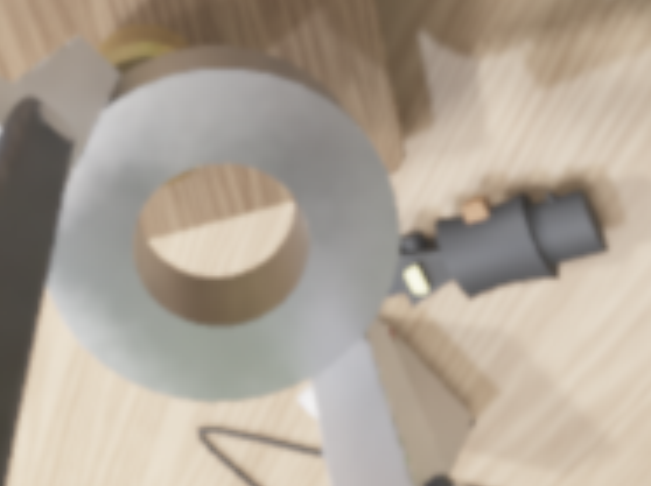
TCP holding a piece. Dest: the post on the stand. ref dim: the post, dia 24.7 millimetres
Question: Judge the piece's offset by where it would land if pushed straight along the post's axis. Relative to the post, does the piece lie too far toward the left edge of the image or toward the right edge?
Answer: It lies too far toward the right edge.
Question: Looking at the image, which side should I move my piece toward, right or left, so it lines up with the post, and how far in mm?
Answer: Left, 11.3 mm
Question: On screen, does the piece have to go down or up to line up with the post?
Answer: Up
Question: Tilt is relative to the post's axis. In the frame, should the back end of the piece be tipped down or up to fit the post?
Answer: up
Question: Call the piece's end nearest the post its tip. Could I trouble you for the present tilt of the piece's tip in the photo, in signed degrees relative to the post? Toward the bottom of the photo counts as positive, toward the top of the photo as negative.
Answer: -4°
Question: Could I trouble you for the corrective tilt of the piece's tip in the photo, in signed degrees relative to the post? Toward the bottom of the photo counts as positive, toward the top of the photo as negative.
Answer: +4°
